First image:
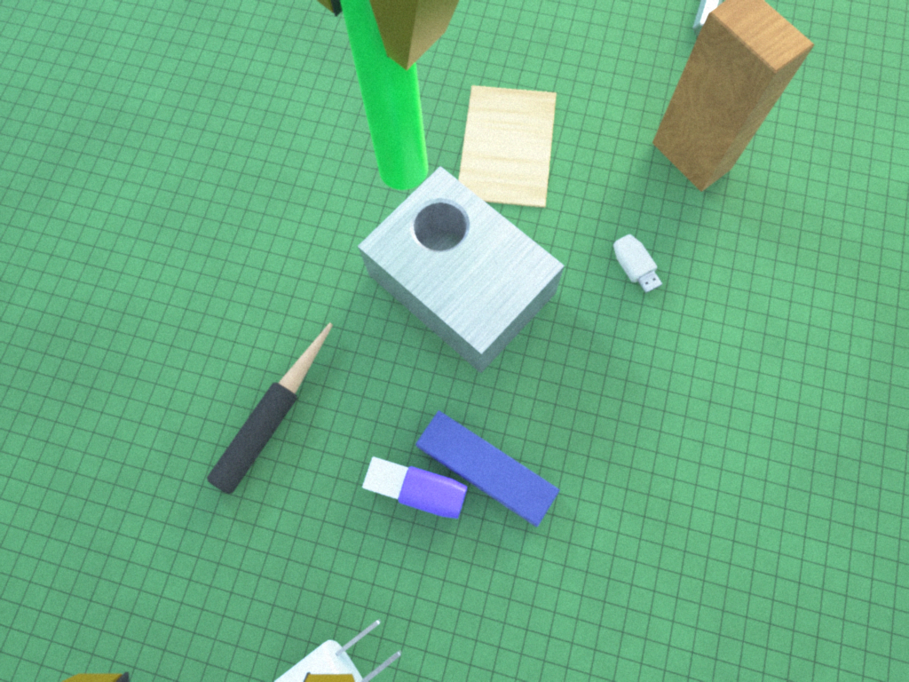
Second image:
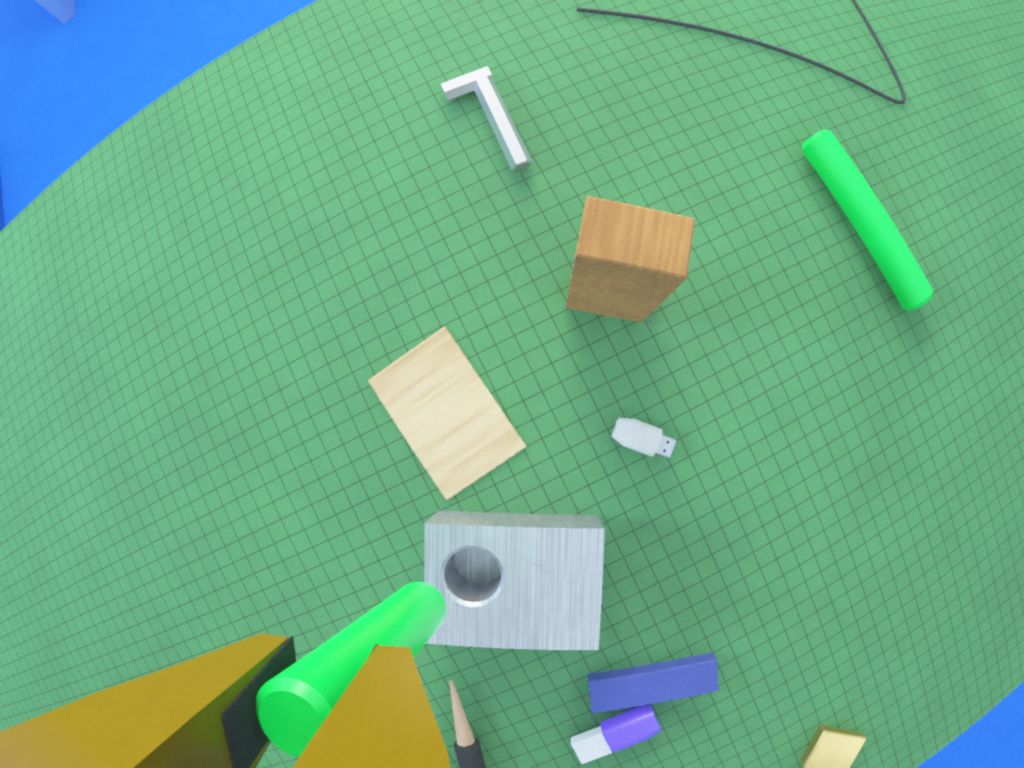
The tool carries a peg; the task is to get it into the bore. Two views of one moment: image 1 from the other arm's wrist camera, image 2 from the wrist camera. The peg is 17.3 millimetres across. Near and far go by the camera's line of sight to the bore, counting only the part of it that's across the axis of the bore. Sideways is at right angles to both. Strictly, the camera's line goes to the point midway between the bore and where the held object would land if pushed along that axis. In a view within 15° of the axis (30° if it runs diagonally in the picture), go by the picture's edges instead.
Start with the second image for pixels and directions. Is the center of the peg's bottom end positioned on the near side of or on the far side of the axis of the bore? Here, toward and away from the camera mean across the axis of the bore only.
Far side
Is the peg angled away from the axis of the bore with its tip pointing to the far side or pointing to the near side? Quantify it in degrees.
Far side, 1.4 degrees
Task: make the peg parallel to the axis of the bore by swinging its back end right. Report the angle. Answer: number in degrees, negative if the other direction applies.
5.0
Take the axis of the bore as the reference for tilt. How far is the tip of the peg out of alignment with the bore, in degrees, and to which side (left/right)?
5.0 degrees, right
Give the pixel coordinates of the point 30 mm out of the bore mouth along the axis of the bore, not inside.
(460, 601)
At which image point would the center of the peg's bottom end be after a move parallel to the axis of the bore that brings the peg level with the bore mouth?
(437, 582)
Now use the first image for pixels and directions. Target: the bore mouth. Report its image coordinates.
(439, 224)
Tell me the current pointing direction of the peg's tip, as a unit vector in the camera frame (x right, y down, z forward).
[0.04, 0.38, 0.92]
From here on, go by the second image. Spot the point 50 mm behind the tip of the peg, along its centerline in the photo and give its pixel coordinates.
(367, 656)
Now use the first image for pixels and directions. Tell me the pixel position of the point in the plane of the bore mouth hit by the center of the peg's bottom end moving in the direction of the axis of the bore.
(411, 210)
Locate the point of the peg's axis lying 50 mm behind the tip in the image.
(386, 68)
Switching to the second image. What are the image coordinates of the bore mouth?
(472, 576)
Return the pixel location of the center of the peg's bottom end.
(421, 606)
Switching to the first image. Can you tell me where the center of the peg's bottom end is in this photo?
(404, 172)
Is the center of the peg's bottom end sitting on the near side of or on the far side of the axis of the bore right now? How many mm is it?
Far side, 8.1 mm
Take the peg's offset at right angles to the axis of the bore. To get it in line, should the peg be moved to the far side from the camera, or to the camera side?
To the camera side, 8.1 mm.
